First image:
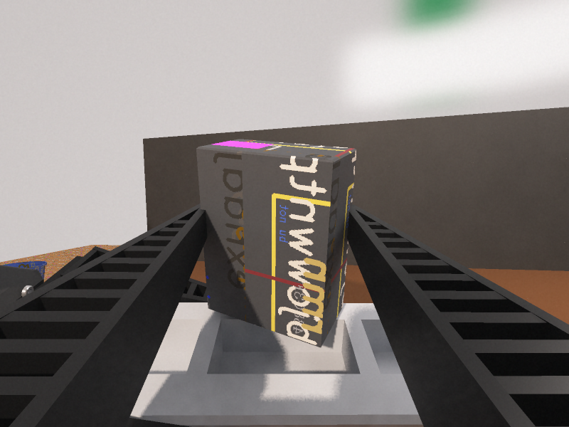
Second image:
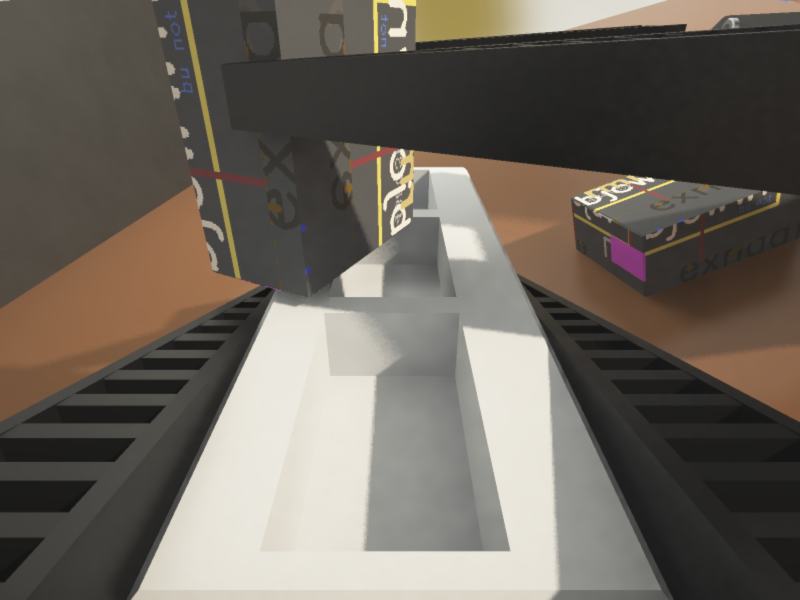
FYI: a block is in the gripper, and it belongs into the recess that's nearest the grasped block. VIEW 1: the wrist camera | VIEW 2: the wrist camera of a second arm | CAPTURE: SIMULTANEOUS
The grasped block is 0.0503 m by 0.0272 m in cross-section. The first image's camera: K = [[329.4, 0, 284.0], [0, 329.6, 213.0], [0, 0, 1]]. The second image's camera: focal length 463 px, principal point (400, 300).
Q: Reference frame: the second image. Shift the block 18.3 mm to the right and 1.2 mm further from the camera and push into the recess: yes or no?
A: No. Twist the block 27° anticlockwise, as seen from its rear end. Then make that move, and guide it straight in.
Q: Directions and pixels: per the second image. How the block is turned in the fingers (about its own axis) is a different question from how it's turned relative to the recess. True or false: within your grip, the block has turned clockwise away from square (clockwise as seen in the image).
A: True
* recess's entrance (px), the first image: (283, 343)
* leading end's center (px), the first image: (276, 308)
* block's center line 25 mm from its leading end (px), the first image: (276, 256)
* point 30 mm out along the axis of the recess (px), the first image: (284, 273)
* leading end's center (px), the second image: (324, 245)
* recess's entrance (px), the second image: (393, 249)
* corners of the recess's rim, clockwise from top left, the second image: (350, 216), (439, 216), (456, 296), (328, 296)
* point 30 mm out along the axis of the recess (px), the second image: (392, 133)
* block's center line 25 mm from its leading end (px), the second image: (315, 147)
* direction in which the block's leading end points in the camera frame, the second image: [0.00, 0.87, 0.50]
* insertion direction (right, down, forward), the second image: [0.00, 0.87, 0.50]
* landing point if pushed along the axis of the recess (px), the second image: (325, 254)
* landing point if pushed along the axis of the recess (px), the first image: (276, 313)
